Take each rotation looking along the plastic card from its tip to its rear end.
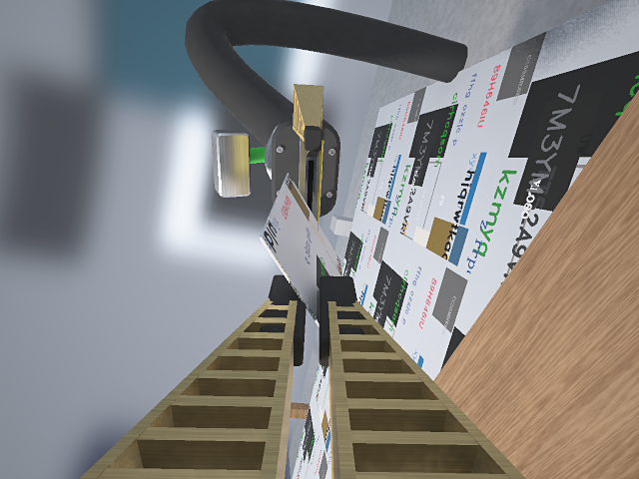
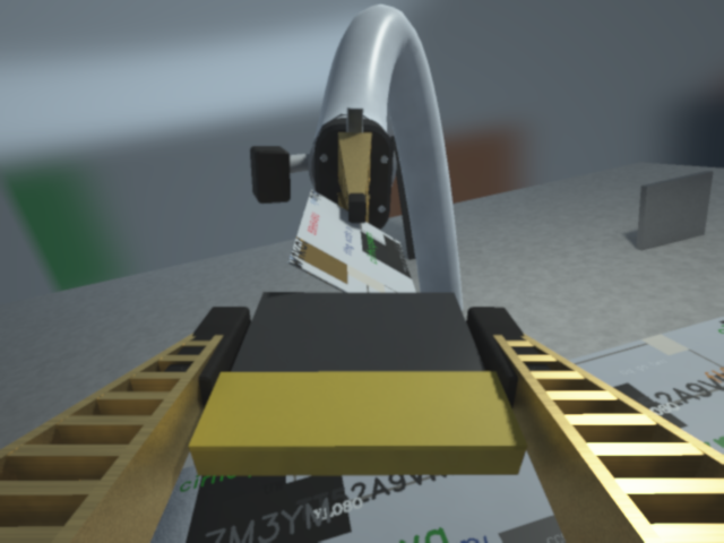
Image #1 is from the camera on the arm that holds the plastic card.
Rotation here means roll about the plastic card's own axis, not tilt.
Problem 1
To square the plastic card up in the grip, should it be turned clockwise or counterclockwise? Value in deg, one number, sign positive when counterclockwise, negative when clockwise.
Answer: 31
